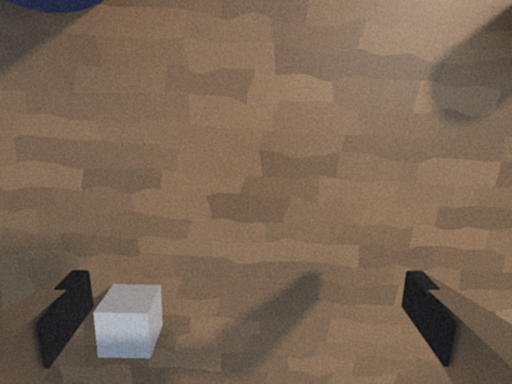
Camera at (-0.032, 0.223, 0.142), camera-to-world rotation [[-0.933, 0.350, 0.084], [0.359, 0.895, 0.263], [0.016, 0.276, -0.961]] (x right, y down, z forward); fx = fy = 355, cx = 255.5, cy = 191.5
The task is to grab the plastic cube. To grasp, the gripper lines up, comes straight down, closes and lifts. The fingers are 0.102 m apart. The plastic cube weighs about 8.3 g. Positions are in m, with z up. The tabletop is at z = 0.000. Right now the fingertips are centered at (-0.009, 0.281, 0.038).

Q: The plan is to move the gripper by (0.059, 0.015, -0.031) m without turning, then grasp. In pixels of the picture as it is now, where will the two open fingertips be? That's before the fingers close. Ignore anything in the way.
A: (20, 322) and (253, 322)

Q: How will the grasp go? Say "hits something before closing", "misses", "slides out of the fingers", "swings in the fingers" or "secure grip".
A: secure grip

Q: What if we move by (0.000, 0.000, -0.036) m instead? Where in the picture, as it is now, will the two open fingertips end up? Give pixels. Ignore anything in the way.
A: (128, 242) and (367, 243)

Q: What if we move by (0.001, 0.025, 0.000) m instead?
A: (124, 348) and (417, 347)

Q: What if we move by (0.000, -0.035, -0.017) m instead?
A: (64, 179) and (358, 181)

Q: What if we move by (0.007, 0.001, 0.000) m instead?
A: (72, 297) and (381, 297)

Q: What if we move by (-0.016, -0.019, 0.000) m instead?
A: (109, 221) and (437, 222)

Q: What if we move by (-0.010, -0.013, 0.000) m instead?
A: (102, 243) and (424, 244)
